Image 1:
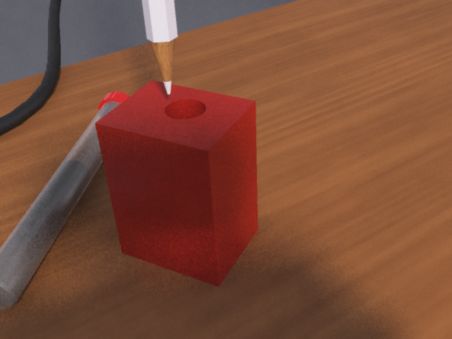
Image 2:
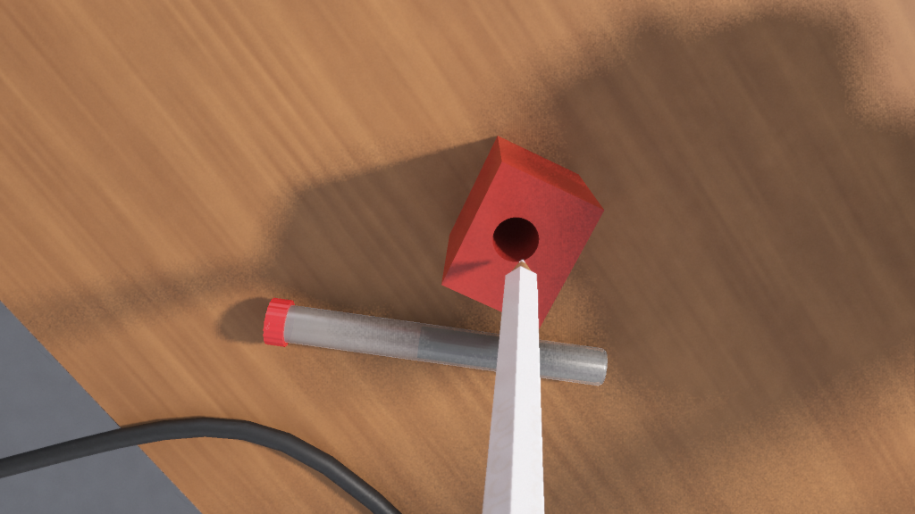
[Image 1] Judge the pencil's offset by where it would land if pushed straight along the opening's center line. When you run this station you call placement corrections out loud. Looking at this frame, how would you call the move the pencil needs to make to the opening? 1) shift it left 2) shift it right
2
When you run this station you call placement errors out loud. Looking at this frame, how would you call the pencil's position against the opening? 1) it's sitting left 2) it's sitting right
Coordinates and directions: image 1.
1
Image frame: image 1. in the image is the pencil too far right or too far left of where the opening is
too far left
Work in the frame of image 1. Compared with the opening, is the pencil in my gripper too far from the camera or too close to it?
It's too close to the camera.
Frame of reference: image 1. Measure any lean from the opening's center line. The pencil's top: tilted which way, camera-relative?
Away from the camera.
